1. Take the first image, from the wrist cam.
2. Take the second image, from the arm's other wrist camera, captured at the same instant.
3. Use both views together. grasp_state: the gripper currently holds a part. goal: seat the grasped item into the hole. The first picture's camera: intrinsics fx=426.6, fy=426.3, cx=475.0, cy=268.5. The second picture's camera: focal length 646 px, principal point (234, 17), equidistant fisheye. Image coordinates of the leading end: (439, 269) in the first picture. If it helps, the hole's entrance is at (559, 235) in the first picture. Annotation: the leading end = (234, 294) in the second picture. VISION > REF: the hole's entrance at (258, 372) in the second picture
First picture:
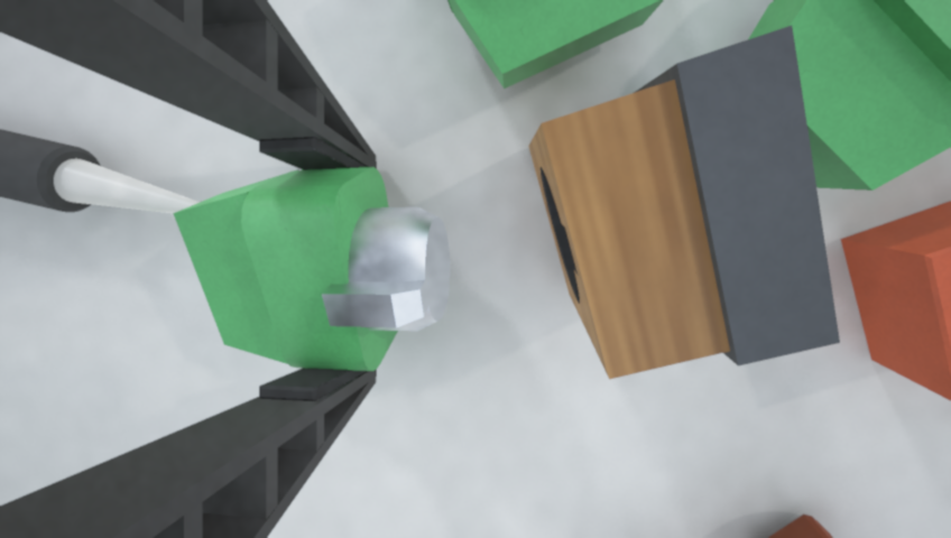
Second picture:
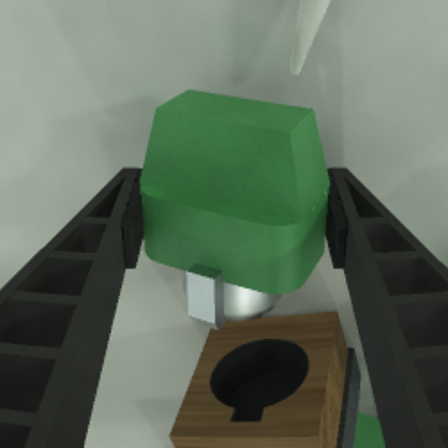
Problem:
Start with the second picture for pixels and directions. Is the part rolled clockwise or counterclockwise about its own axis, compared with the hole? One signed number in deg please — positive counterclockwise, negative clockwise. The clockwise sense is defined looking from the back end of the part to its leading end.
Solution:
-13
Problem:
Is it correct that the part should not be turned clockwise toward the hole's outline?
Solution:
Yes
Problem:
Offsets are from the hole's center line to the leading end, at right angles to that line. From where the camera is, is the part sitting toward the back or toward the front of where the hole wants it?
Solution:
back
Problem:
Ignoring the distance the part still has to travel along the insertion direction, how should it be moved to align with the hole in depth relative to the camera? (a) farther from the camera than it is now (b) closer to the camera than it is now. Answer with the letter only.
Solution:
b
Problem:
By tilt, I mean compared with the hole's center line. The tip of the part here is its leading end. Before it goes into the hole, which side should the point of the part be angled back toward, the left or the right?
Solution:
It should be angled back toward the right.
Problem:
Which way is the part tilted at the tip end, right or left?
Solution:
Left
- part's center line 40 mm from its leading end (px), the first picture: (261, 269)
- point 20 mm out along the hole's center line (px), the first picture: (459, 264)
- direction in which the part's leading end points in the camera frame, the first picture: [0.99, 0.00, -0.16]
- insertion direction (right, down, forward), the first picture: [0.95, -0.27, -0.14]
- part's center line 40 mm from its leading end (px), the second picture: (234, 148)
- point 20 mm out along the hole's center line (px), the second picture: (238, 318)
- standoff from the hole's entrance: 24.9 mm
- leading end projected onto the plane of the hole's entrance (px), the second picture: (260, 363)
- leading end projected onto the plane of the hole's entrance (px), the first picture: (558, 234)
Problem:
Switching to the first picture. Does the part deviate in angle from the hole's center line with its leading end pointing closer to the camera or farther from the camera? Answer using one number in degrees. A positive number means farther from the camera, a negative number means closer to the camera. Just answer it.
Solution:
-1
